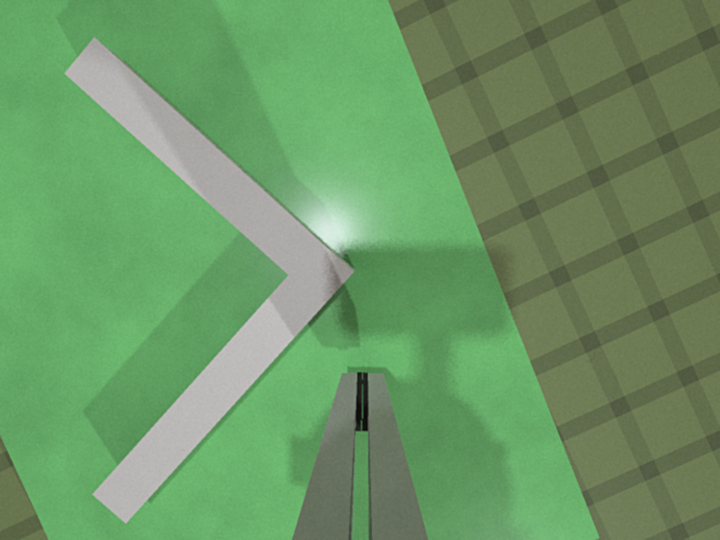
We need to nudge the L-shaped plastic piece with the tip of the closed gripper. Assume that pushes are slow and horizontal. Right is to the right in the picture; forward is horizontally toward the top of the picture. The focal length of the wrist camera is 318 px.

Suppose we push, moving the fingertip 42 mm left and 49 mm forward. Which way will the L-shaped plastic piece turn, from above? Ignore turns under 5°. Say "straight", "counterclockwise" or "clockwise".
counterclockwise

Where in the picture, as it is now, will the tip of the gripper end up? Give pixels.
(271, 278)
